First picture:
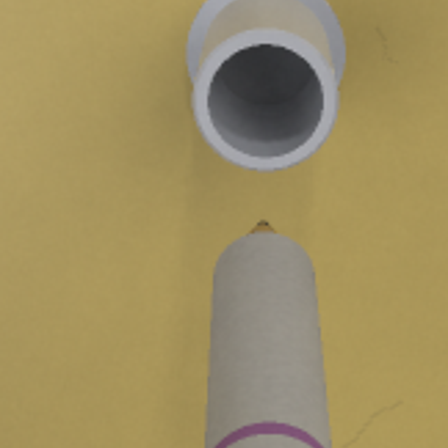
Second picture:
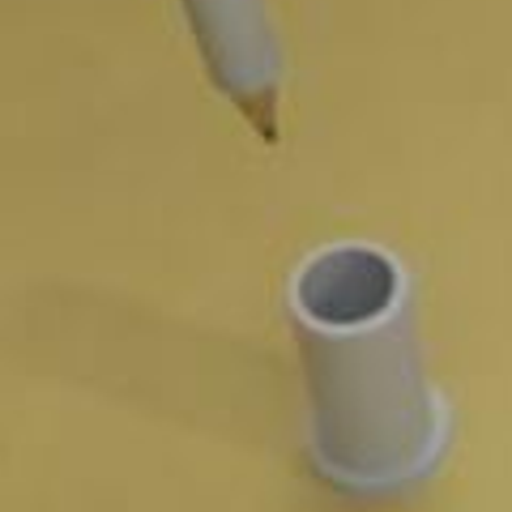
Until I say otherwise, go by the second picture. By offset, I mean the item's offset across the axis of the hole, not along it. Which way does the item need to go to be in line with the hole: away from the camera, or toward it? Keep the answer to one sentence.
It needs to go toward the camera.
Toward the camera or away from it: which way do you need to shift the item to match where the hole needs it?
Toward
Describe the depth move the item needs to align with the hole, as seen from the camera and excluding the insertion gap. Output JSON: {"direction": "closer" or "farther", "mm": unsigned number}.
{"direction": "closer", "mm": 4}
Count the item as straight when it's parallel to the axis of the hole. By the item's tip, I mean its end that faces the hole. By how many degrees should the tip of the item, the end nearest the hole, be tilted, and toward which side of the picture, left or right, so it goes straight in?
5° to the left
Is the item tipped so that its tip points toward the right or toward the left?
Its tip points toward the right.
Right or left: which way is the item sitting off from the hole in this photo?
left
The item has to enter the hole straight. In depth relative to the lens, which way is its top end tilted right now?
Away from the lens
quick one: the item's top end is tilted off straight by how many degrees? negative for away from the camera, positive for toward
-2°
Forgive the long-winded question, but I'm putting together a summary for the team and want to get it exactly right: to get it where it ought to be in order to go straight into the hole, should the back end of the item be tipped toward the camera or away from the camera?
Toward
